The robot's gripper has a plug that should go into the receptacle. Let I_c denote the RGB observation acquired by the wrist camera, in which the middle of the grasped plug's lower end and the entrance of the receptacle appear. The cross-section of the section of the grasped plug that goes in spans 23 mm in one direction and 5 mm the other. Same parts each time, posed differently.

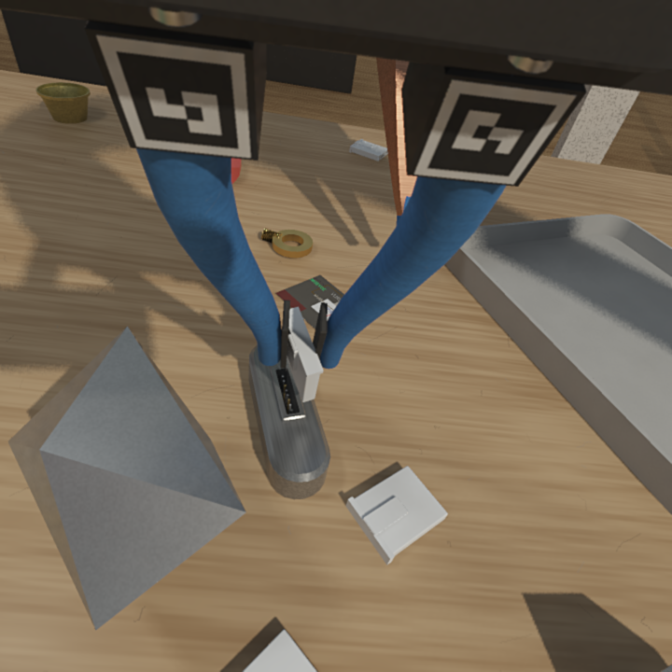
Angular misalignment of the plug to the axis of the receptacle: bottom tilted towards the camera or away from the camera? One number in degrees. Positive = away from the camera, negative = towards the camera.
19.2

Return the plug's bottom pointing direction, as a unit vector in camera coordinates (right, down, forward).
[-0.11, 0.45, 0.89]

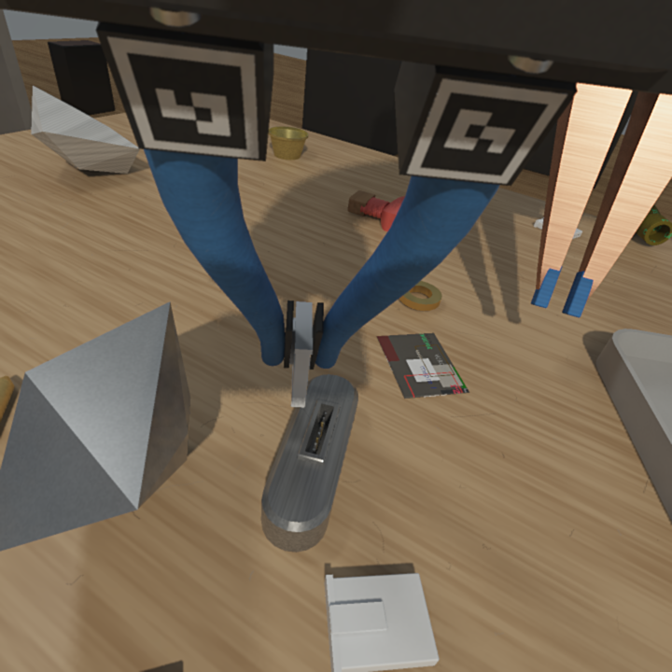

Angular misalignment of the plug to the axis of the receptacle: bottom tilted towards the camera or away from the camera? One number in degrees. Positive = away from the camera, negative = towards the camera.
2.1

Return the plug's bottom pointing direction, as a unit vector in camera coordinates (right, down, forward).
[-0.12, 0.75, 0.65]

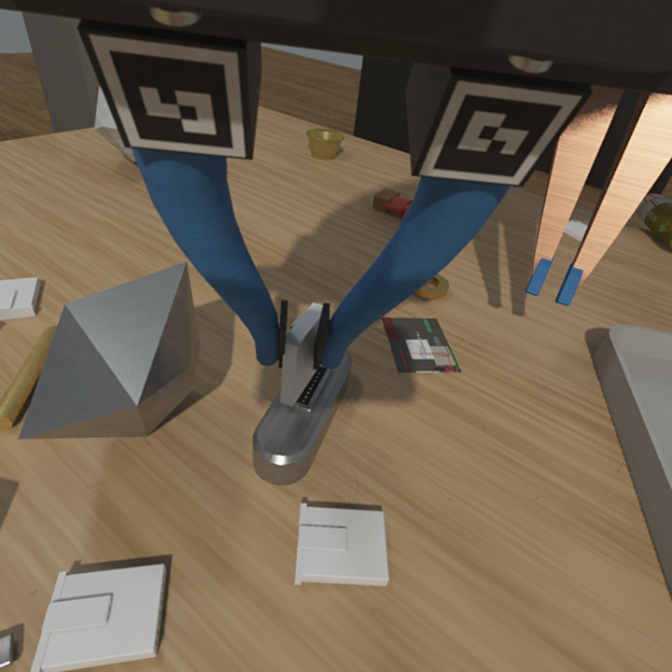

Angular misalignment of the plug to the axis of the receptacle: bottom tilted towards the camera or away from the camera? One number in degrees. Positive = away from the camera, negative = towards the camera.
0.3

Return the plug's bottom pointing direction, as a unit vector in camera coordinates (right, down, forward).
[-0.12, 0.77, 0.63]

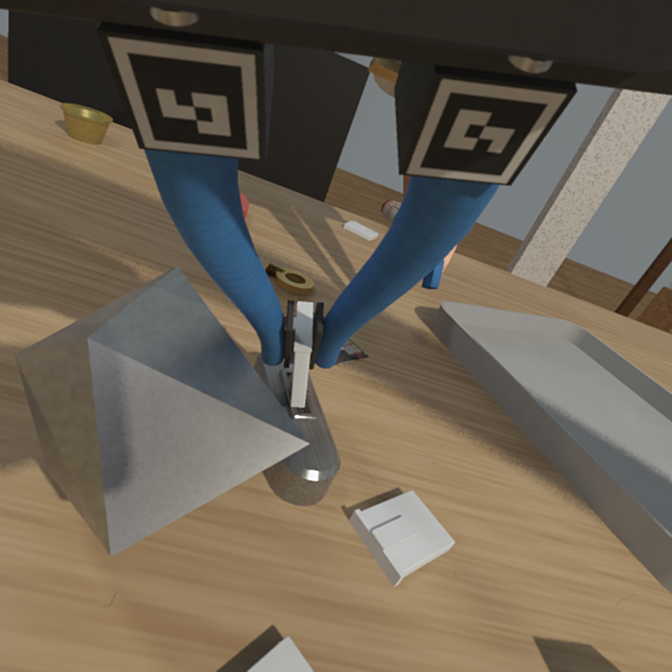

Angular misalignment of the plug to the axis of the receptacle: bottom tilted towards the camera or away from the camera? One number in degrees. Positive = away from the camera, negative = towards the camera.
11.1

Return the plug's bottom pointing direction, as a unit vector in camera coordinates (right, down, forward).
[-0.12, 0.77, 0.63]

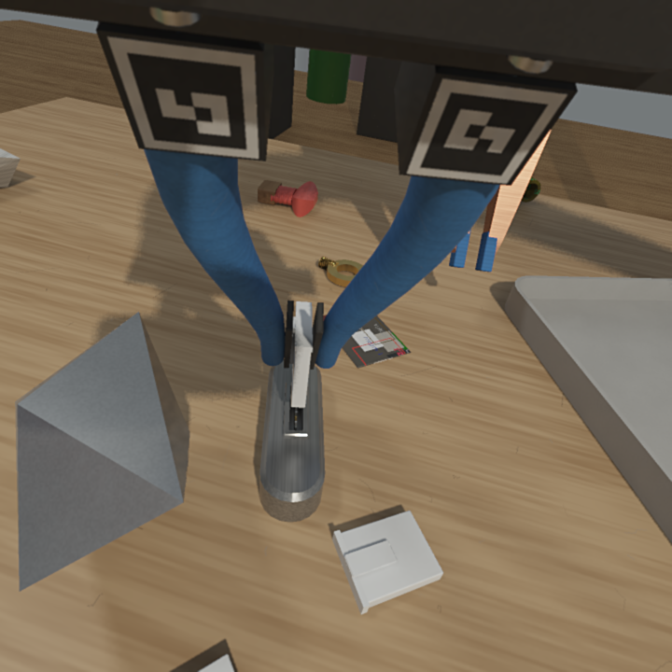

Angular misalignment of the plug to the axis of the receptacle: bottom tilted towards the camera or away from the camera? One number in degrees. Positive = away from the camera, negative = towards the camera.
0.0

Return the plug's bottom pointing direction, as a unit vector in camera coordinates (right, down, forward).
[-0.12, 0.77, 0.63]

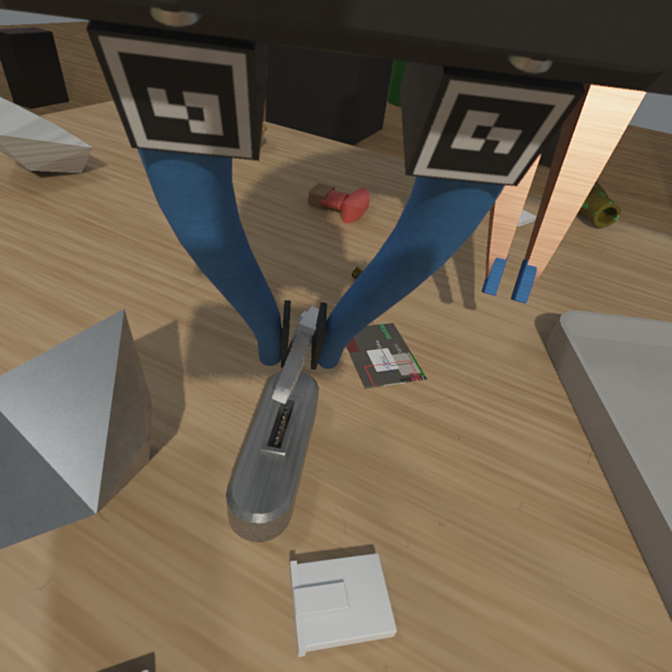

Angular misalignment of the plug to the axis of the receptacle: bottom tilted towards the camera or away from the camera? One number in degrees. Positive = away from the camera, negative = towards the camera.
-19.4

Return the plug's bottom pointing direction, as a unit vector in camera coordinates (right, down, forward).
[-0.36, 0.88, 0.31]
